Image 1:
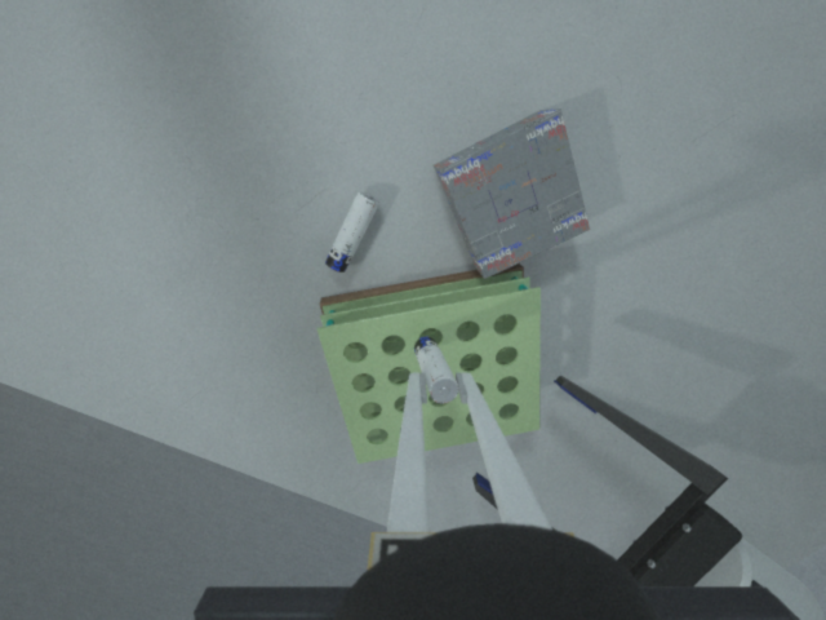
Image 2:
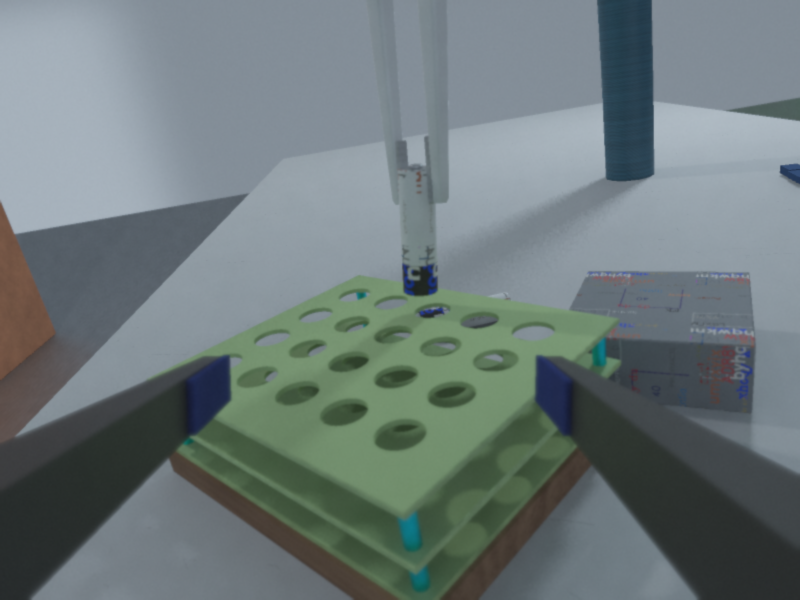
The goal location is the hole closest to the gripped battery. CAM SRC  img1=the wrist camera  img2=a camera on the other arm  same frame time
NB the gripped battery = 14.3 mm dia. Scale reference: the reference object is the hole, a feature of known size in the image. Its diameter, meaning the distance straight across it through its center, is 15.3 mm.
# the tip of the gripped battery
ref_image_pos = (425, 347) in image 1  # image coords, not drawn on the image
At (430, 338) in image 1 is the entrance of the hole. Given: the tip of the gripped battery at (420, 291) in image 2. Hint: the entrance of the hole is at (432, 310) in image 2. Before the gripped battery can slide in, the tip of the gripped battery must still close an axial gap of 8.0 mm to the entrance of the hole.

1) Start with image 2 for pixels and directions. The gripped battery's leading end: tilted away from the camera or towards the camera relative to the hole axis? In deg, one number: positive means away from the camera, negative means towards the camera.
-2
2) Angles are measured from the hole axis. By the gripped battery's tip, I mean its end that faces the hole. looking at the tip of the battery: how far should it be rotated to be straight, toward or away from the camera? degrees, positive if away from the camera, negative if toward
+2°
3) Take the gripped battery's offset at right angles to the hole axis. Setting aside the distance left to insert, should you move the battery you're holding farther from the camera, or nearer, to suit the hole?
Nearer
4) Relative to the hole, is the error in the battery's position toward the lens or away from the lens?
Away from the lens
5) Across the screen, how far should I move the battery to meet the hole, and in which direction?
3.5 mm to the right
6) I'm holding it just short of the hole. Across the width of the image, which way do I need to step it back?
To the right.
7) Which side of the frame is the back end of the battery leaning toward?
Right
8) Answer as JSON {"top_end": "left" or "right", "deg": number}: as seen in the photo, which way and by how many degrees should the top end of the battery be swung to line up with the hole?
{"top_end": "left", "deg": 7}
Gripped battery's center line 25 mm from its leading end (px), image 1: (433, 366)
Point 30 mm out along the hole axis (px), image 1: (439, 366)
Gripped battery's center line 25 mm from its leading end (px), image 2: (418, 231)
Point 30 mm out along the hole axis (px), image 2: (421, 241)
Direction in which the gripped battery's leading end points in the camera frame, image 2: [0.05, 0.94, 0.34]
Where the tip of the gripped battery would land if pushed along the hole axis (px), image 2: (423, 309)
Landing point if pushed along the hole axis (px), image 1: (423, 340)
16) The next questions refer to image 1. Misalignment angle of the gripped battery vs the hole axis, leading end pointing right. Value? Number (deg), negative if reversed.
-4
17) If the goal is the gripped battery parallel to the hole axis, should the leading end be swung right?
Yes
